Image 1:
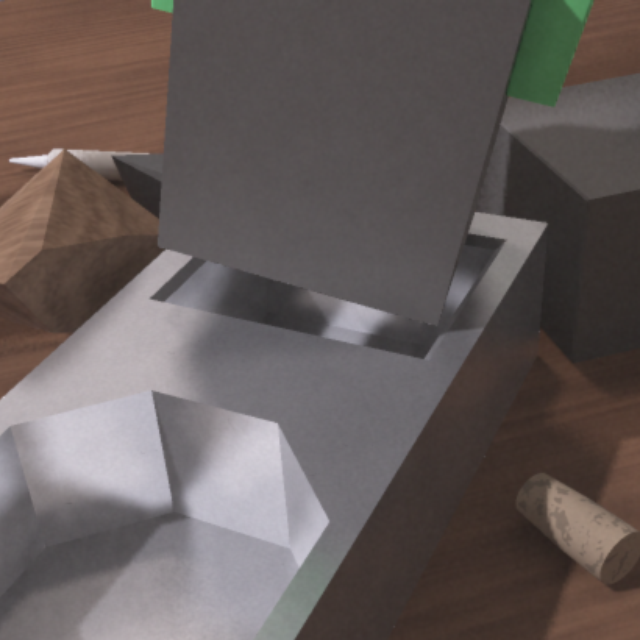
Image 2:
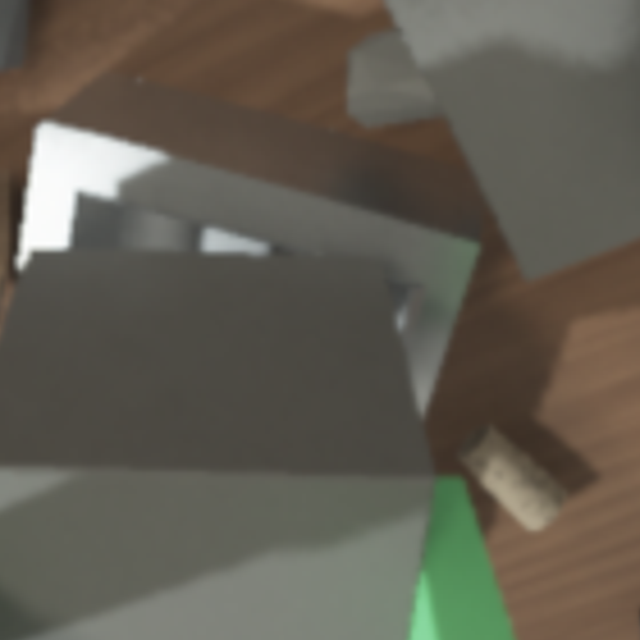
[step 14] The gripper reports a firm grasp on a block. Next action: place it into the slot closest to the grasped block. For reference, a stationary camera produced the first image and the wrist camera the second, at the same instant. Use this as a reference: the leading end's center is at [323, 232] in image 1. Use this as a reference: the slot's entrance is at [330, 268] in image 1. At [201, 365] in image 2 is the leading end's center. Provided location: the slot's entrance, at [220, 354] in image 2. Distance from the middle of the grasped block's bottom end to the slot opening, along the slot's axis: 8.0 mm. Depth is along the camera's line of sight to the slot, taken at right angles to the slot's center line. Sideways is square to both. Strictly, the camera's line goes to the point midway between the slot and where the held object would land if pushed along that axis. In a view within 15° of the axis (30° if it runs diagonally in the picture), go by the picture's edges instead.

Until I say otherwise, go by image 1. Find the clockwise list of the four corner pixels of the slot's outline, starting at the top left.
[161, 296], [258, 203], [495, 242], [422, 352]
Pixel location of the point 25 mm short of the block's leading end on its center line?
[341, 130]
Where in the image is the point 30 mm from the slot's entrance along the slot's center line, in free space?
[323, 143]
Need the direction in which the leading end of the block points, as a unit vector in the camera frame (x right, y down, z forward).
[-0.11, 0.75, 0.65]
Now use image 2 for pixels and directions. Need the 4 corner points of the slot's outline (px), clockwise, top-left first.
[83, 199], [413, 292], [348, 499], [50, 409]
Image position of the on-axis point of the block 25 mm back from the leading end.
[198, 440]
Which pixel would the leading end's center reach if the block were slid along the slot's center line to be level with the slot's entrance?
[212, 344]
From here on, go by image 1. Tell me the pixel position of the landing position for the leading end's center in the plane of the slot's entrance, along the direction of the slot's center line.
[324, 264]
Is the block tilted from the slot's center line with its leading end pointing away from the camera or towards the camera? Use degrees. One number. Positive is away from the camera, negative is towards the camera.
4
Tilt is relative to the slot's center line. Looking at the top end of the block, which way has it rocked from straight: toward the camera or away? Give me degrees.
Toward the camera, 4°
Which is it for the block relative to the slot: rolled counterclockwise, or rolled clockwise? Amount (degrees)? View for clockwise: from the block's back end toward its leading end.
10° counterclockwise
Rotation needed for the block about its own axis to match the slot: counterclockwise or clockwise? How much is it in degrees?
10° clockwise
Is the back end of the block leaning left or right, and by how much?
Right, 12°
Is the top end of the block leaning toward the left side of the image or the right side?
Right side
